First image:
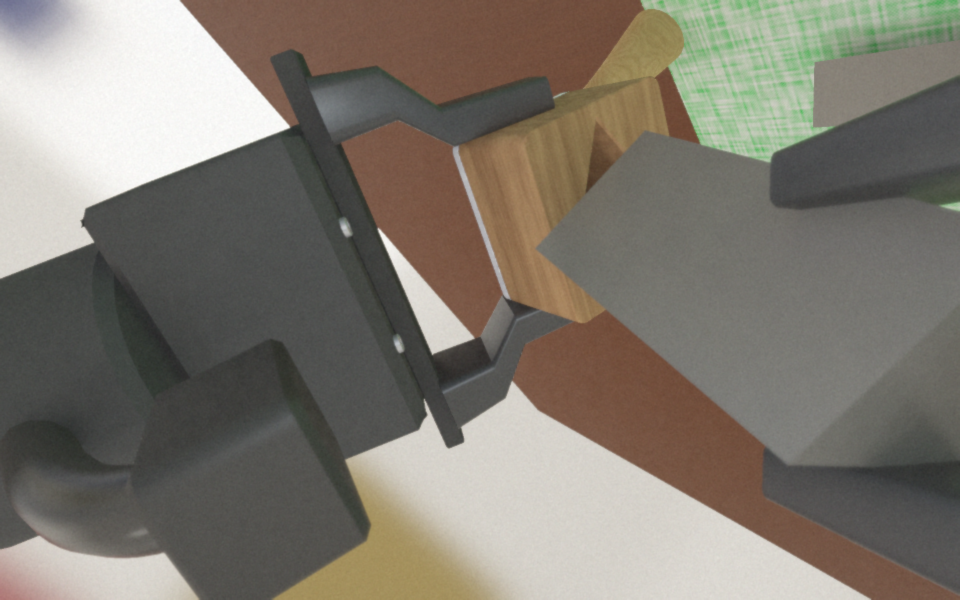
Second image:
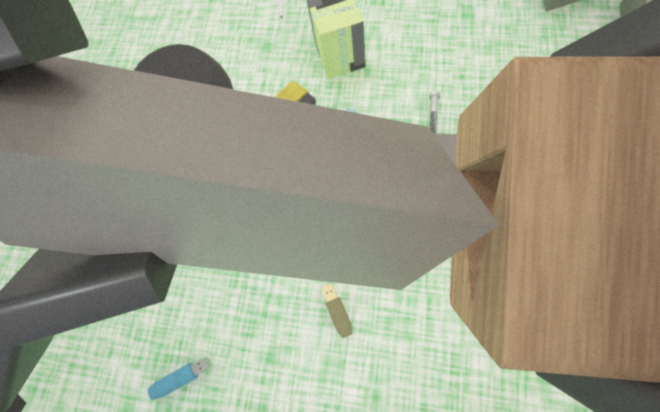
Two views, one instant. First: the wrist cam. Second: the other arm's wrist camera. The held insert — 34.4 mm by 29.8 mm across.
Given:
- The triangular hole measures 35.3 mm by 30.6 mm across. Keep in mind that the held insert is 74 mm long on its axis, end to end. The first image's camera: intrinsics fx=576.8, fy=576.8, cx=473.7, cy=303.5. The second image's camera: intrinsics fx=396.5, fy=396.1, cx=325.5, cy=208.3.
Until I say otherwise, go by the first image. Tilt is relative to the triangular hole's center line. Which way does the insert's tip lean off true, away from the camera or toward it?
Away
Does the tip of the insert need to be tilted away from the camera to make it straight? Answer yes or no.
no
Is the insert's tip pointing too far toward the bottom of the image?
No
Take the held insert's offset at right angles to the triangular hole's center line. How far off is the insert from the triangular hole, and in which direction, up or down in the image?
4.1 mm down
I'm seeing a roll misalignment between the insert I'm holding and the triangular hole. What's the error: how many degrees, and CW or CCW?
32° CW
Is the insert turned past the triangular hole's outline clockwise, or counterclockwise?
clockwise
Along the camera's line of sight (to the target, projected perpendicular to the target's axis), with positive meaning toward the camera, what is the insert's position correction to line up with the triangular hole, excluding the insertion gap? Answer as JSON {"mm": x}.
{"mm": -9.1}
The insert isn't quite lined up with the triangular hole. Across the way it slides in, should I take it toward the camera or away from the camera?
away
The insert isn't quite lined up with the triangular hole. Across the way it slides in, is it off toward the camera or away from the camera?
toward
